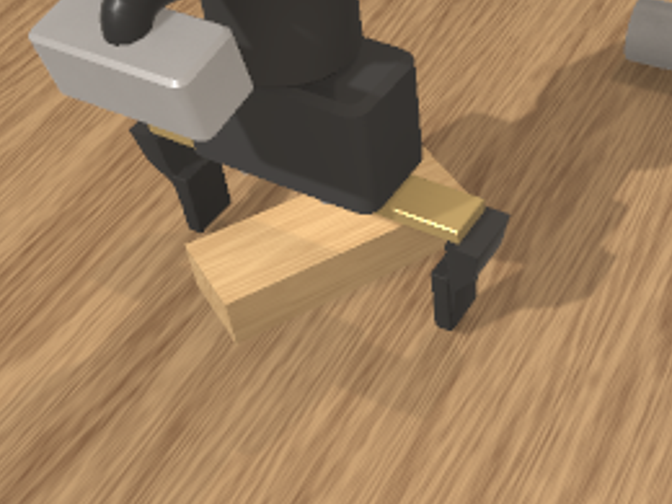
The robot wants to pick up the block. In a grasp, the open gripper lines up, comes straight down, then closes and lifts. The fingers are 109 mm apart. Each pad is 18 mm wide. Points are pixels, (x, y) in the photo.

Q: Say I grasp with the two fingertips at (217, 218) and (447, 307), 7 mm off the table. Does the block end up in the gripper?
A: Yes
